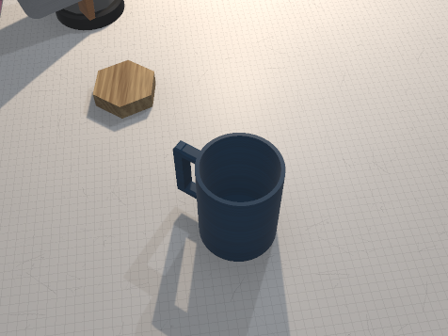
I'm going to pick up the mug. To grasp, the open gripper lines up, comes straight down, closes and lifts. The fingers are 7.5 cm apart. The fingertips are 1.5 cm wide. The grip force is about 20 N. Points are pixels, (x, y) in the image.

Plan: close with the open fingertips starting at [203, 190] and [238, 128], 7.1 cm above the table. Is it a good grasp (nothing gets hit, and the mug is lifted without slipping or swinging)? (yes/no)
no
